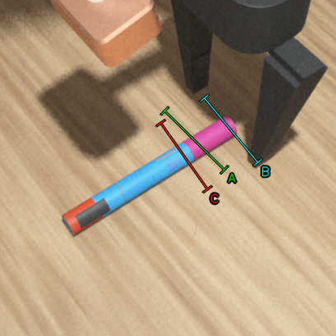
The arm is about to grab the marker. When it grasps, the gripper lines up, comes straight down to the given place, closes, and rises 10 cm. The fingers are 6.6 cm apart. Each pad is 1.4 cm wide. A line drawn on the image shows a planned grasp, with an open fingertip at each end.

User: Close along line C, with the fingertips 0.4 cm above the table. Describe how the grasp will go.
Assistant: It's held firmly, and lifts cleanly.
